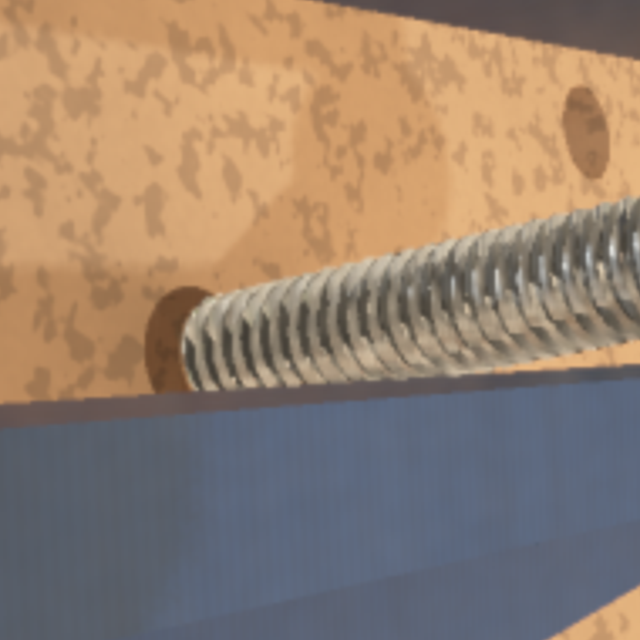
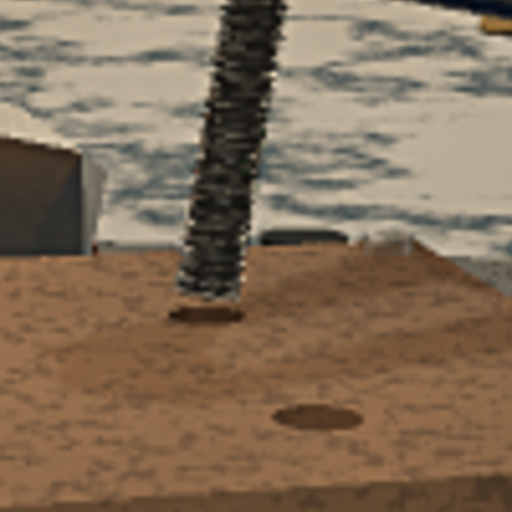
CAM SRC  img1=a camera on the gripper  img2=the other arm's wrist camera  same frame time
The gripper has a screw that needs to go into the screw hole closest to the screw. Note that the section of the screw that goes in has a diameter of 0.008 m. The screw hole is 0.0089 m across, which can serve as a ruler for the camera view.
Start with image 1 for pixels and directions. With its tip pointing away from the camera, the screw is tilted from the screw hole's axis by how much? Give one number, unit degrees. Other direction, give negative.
7.2

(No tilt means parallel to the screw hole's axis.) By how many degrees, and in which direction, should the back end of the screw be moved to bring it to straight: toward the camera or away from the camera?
7.2°, away from the camera

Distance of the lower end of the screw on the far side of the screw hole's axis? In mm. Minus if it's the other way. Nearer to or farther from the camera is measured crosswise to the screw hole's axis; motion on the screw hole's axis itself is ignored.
-0.1
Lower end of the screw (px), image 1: (227, 358)
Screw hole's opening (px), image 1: (196, 356)
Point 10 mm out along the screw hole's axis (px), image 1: (331, 340)
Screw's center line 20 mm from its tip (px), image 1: (480, 303)
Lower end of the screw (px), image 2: (205, 294)
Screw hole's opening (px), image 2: (206, 315)
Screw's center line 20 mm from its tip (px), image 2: (235, 120)
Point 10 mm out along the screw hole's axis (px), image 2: (208, 229)
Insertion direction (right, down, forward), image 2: [0.01, 0.95, 0.30]
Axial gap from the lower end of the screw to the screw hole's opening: 2.4 mm
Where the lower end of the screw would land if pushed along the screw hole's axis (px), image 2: (205, 314)
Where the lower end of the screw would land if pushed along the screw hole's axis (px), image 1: (196, 362)

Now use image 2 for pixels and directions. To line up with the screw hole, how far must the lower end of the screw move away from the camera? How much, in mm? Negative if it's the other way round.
-0.3
